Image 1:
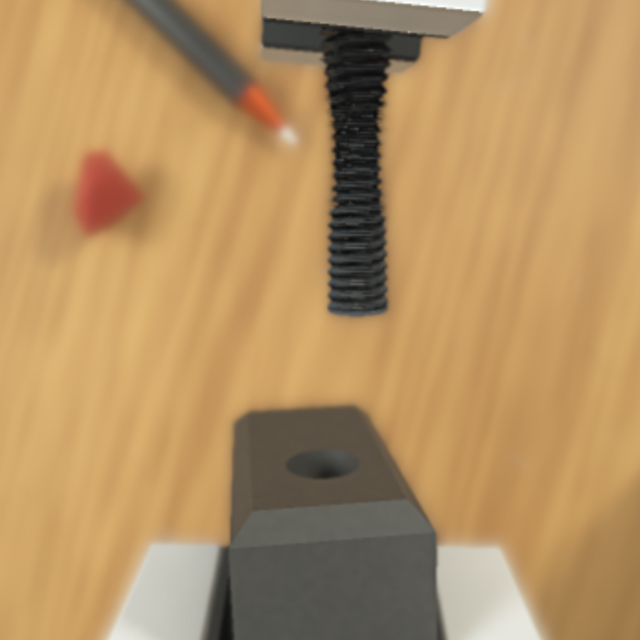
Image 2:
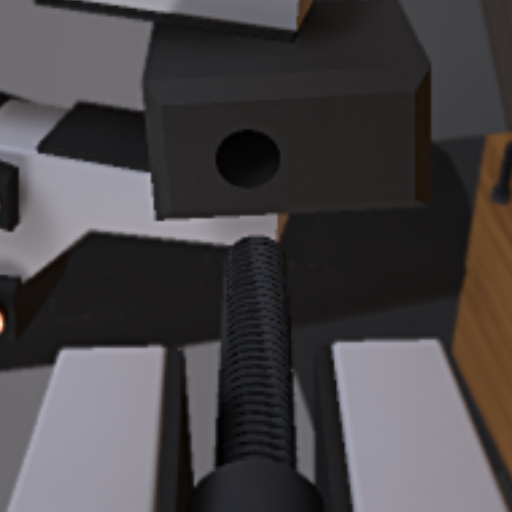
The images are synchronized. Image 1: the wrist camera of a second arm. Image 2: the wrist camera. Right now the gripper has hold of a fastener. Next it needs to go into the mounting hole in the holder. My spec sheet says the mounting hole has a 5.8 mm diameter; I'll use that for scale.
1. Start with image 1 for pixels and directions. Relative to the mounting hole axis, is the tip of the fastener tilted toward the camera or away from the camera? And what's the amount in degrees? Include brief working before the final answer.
If it were straight, the fastener would be seen about 80° from end-on
It's seen about 78° from end-on
Its rear end leans 80 - 78 = 2° toward the camera, so its tip points away from the camera
=> 2° away
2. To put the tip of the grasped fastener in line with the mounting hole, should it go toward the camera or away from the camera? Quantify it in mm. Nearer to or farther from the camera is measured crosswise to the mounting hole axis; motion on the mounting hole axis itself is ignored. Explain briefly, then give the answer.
Image 1: tip at (357, 311), mounting hole at (322, 463)
Image 2: tip at (256, 260), mounting hole at (247, 159)
Let g be the gap along the axis, d the offset away from image 1's camera, and s the offset to the right in image 1
s ≈ 2.9 mm
In image 1 it looks 11.1 mm out along the axis: 0.92 g + 0.39 d - 0.01 s = 11.1
In image 2 it looks 0.3 mm across the axis (right is positive): 0.99 d - 0.12 s = 0.3
Solving: g = 11.8 mm, d = 0.7 mm
=> 0.7 mm toward
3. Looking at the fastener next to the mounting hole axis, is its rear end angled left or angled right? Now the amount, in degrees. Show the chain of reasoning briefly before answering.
Tip at (357, 311)
10 mm back along its center line: (356, 172)
If it were straight, that would be at (355, 172)
The difference has a component of 1.3 px right
At about 14.14 px/mm, that's 1.3 / 14.14 = 0.1 mm
Its rear end leans asin(0.1 / 10) = 1° that way, so its tip points left
=> 1° right
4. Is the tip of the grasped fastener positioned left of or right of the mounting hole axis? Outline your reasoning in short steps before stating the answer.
Tip at (357, 311), mounting hole at (322, 463)
Gap along the axis ≈ 11.8 mm
Pushed straight in, it lands at (360, 459)
Its miss has a component of 37.6 px right
Scale that way ≈ 12.84 px/mm
Offset = 37.6 / 12.84 = 2.9 mm
=> right
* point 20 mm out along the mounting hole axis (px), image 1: (314, 200)
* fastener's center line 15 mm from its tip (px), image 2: (255, 387)
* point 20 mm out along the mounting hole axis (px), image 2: (253, 287)
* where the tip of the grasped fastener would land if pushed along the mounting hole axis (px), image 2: (252, 189)
